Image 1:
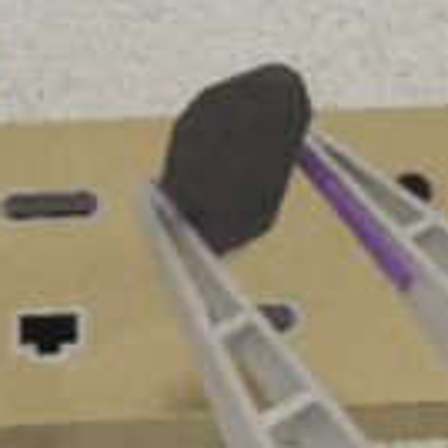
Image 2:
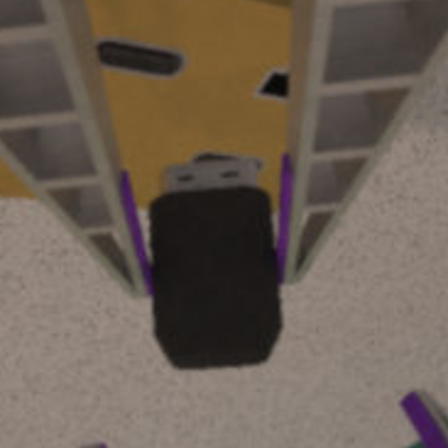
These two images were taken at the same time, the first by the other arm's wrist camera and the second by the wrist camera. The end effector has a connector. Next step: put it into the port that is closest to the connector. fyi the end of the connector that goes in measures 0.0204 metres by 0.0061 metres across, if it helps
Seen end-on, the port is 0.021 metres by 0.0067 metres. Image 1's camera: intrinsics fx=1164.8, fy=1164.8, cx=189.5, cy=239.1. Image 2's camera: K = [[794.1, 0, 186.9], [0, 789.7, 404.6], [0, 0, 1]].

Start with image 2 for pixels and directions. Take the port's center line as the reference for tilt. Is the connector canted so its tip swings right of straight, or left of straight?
Right

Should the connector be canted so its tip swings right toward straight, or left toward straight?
Left

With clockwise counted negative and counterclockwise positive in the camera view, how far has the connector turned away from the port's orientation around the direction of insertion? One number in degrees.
+31°

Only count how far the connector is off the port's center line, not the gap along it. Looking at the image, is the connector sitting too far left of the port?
No

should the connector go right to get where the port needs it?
no

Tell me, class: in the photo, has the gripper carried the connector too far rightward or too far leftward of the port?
It has carried it too far rightward.

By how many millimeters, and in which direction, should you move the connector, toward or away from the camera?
3 mm toward the camera

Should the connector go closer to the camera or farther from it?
Closer

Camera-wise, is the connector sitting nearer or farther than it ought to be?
farther
